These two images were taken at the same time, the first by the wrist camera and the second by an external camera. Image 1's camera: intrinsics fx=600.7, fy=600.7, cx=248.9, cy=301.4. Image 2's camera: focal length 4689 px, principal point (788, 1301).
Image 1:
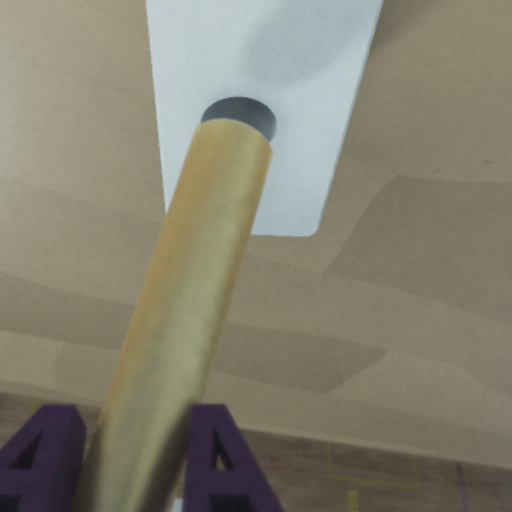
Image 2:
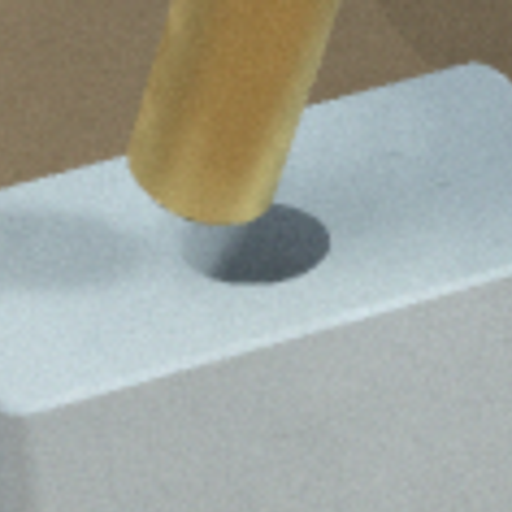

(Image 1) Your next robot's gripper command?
Tilt the held part's rear end 14.3 degrees right and 12.9 degrees to the near side, pivoting on its tip. Shift the held part 1 mm right and 5 mm to the far side. Then push it straight in.
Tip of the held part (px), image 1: (235, 138)
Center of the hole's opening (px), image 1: (238, 126)
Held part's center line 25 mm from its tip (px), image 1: (189, 286)
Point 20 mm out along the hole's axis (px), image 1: (237, 222)
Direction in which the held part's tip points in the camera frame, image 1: [0.26, -0.93, 0.27]
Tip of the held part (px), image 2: (197, 183)
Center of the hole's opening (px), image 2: (254, 243)
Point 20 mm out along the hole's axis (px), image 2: (241, 34)
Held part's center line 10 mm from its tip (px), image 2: (227, 90)
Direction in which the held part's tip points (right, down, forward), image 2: [-0.34, 0.59, 0.73]
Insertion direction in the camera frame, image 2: [-0.03, 0.71, 0.71]
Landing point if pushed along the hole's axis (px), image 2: (203, 262)
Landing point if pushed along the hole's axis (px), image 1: (236, 103)
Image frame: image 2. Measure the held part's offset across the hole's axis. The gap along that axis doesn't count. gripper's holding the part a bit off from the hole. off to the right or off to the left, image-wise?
to the left
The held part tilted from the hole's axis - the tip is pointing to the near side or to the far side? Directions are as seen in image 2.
Far side
